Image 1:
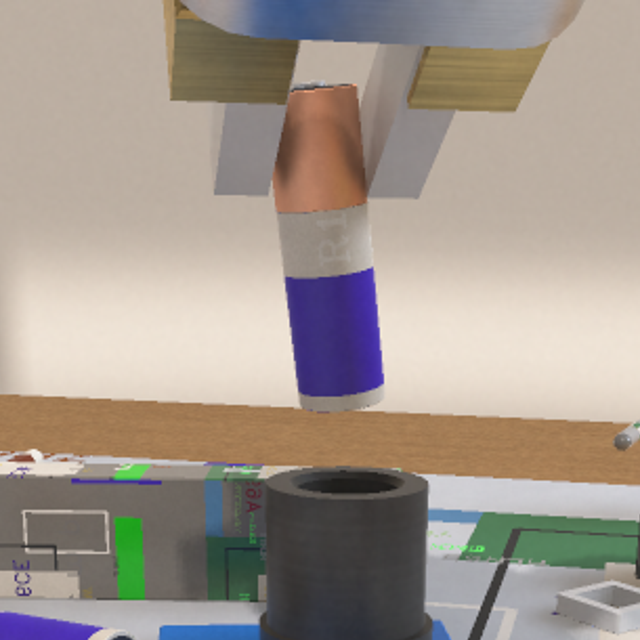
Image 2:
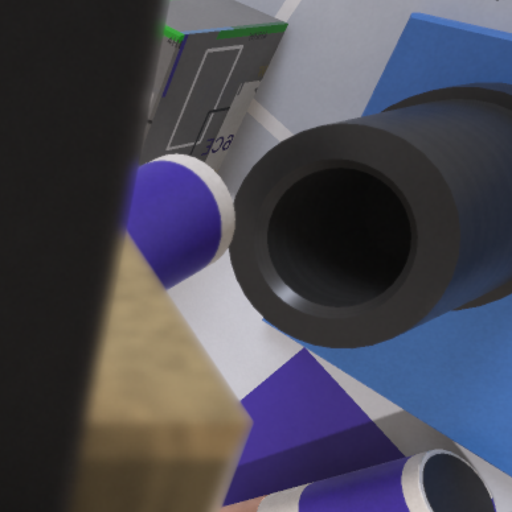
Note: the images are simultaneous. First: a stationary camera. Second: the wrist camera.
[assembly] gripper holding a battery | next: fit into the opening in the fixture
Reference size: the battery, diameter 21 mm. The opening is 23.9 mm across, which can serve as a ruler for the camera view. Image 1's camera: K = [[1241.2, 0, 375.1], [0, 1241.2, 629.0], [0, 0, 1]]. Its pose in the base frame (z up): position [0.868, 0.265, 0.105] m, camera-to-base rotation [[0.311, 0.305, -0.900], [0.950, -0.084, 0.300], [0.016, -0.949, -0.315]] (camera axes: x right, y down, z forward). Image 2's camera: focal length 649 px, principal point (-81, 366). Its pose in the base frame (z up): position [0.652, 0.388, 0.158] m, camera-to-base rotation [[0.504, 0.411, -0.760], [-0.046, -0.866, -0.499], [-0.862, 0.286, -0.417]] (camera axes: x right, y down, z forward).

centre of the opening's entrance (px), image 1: (347, 481)
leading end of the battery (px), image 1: (342, 401)
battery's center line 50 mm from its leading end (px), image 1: (319, 184)
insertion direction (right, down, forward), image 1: [-0.02, 0.95, 0.32]
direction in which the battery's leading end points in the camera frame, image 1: [0.09, 0.90, 0.42]
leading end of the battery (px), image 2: (181, 212)
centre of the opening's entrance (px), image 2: (326, 241)
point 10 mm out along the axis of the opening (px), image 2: (290, 254)
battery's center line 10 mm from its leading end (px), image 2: (143, 232)
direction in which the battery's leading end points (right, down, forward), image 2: [0.81, -0.43, 0.40]
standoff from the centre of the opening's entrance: 16 mm
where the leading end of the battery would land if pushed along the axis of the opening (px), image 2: (241, 196)
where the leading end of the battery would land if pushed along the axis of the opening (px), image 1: (342, 467)
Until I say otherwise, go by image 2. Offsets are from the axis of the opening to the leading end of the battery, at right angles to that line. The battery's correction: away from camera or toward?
Toward the camera.
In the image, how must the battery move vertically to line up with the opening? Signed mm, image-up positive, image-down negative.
-12 mm
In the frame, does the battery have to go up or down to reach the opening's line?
It has to go down in the frame.
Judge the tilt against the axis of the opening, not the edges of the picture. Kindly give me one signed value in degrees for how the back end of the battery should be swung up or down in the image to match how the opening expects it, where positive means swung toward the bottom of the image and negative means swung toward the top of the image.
-9°
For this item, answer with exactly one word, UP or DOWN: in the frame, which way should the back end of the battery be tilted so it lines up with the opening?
UP
